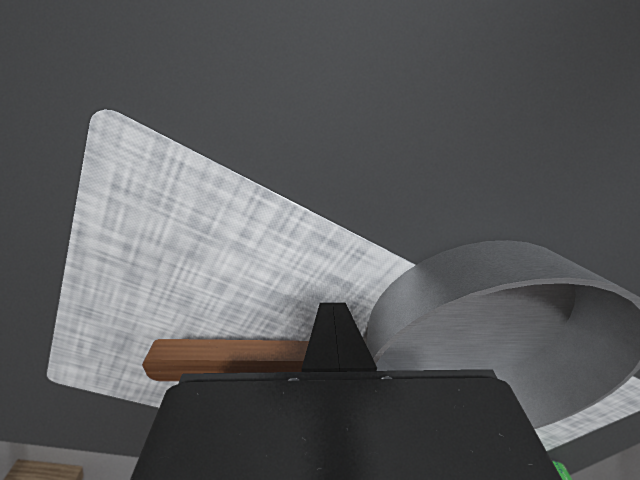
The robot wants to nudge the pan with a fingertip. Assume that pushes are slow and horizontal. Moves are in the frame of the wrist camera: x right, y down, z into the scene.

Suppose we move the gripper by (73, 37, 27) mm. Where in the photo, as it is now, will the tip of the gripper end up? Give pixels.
(451, 355)

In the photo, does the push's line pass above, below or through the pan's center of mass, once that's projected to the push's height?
Through it

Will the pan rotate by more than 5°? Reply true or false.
false

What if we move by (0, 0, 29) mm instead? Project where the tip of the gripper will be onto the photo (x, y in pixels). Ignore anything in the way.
(330, 294)

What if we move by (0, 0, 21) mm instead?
(330, 297)

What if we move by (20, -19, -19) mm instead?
(378, 272)

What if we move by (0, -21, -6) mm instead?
(332, 263)

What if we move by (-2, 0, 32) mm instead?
(327, 293)

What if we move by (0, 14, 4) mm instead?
(332, 330)
